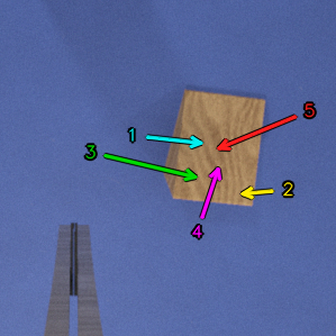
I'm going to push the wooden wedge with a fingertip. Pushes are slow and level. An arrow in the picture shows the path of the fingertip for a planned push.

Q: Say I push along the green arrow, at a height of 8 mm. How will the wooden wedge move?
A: It slides, and turns counterclockwise by about 25° (seen from above).
